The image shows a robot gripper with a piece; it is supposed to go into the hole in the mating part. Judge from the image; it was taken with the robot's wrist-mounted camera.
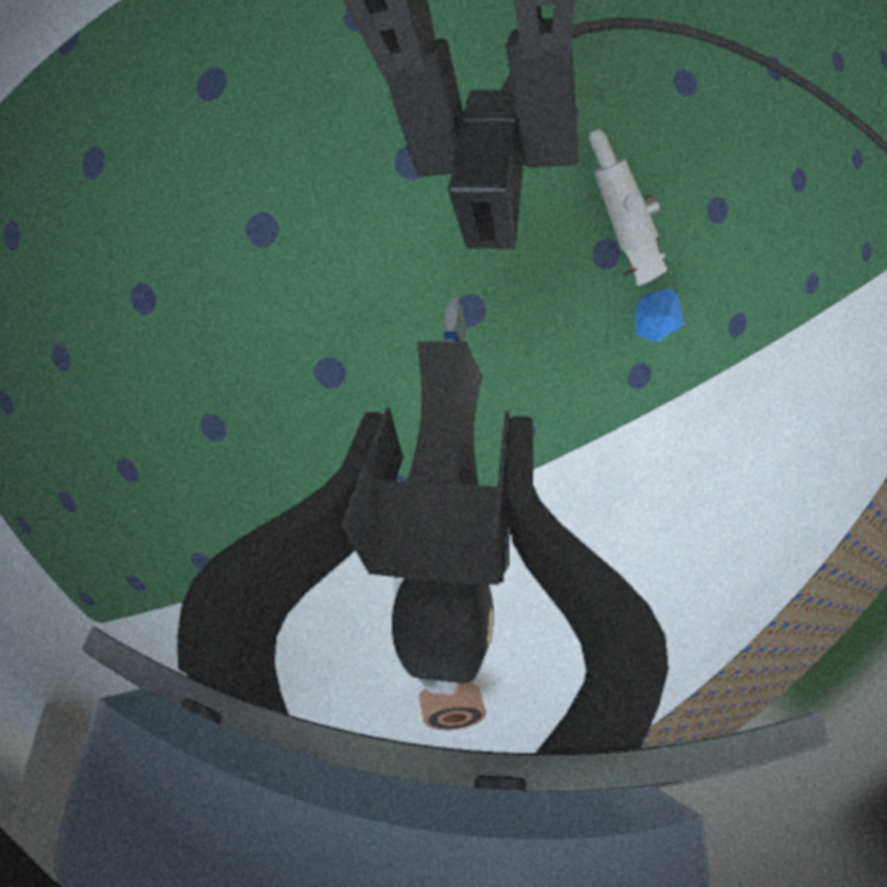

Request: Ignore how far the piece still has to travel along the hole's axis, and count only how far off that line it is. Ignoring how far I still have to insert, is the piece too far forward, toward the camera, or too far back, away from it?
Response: It's too far back.
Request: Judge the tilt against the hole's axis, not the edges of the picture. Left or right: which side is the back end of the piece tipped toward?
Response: Right
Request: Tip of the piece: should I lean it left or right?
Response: Right.
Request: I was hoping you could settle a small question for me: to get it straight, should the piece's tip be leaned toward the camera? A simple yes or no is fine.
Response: Yes
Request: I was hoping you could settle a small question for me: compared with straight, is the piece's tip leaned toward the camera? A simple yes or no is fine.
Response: No
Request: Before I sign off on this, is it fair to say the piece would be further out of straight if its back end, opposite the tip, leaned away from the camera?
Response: No
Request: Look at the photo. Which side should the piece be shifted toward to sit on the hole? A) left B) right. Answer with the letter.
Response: B
